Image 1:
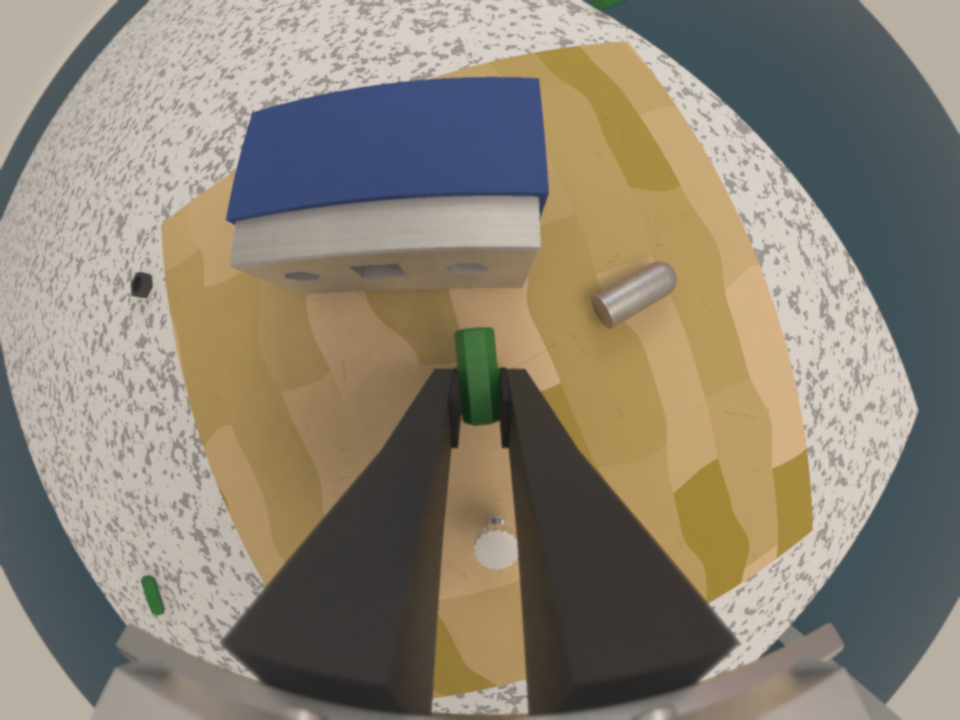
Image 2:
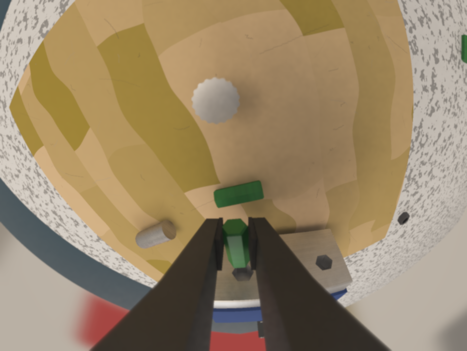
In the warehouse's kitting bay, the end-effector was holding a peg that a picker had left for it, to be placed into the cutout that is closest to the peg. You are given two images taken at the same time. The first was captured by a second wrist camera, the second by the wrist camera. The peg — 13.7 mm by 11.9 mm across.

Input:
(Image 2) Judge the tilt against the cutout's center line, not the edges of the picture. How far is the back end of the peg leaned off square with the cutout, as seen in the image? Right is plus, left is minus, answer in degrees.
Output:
-5°
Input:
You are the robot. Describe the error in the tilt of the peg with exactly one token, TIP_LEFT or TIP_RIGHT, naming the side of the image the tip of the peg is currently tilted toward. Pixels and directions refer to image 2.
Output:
TIP_RIGHT
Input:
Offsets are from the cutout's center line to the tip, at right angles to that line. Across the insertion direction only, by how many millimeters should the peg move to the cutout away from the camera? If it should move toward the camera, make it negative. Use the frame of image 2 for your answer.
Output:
+1.7 mm
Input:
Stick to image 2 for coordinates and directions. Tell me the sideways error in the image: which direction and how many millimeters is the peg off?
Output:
Left, 2.4 mm
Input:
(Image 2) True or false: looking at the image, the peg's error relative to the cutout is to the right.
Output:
False
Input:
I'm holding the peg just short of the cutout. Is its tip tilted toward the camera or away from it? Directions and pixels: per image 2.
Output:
Toward the camera.
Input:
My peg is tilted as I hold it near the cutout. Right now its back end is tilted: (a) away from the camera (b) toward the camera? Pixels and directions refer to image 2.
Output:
a
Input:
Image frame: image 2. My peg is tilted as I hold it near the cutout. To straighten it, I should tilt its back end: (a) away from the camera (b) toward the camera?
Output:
b
